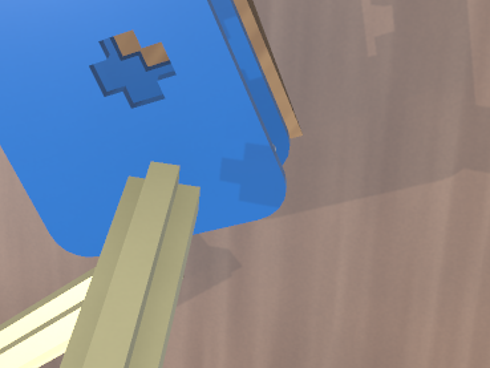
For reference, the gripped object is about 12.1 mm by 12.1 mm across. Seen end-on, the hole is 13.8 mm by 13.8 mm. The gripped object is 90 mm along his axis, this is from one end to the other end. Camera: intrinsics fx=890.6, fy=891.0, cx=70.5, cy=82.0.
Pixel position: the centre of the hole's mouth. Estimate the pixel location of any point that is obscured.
(132, 70)
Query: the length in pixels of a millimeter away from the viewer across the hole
5.1
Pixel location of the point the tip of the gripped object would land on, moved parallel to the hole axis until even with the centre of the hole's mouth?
(172, 160)
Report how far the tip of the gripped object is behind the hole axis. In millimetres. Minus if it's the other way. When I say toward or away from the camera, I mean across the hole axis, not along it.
+15
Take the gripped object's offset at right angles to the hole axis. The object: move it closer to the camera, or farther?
Closer
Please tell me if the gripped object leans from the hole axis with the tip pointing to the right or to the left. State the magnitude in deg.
0°
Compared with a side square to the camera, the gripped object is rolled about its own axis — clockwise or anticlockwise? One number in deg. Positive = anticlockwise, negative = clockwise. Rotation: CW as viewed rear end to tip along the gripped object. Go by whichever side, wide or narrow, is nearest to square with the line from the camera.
+10
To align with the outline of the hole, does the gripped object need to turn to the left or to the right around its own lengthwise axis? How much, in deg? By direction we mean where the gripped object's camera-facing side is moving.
left, 27°
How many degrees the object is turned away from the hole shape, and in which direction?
27° clockwise
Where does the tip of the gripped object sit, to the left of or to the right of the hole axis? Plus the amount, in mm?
right, 12 mm
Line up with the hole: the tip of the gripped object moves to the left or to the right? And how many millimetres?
left, 12 mm
